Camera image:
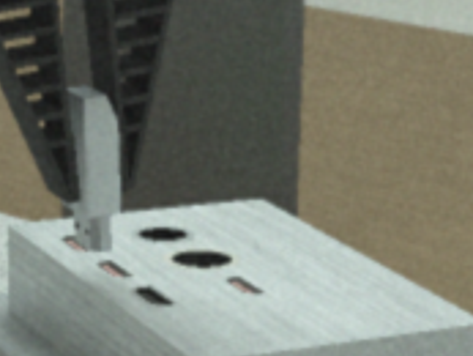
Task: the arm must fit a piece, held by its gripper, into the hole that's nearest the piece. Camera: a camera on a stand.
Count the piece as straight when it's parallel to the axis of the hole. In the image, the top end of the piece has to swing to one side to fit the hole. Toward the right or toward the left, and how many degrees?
Toward the right, 3°
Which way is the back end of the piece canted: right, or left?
It's canted left.
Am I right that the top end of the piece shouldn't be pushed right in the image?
No
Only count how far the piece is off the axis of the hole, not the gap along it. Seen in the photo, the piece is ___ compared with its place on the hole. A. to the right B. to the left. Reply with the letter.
B
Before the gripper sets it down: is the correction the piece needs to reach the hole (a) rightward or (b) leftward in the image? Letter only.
a
